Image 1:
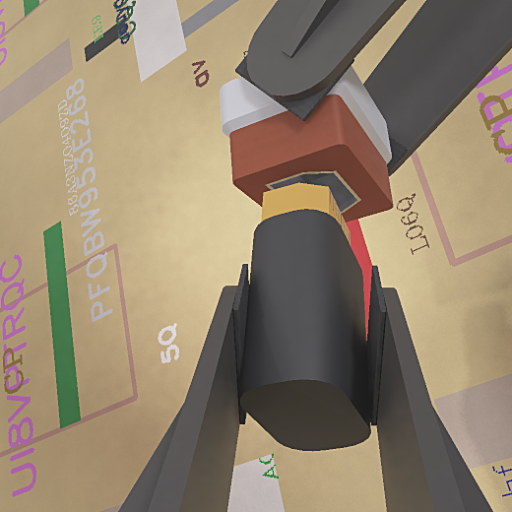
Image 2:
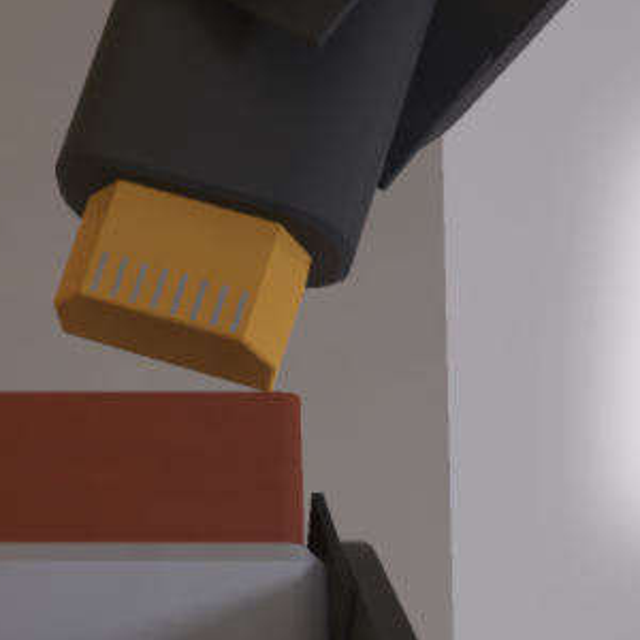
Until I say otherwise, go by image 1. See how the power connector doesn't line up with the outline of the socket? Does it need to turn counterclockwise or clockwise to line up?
counterclockwise

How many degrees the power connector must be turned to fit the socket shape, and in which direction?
5° counterclockwise

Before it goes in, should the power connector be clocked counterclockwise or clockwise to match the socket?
counterclockwise

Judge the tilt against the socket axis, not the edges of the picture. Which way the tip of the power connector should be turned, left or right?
It should be turned to the left.

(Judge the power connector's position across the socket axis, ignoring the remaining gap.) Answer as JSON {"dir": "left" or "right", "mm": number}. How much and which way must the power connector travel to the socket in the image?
{"dir": "right", "mm": 2}

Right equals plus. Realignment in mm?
2 mm

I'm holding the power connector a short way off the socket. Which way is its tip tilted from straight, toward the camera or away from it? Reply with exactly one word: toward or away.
away

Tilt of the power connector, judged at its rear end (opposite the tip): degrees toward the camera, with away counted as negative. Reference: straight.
18°

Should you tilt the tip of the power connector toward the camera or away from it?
toward

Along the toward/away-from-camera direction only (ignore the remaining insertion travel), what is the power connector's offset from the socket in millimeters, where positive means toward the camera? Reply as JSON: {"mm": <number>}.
{"mm": 6}

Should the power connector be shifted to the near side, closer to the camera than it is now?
No

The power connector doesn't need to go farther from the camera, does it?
Yes, it does.
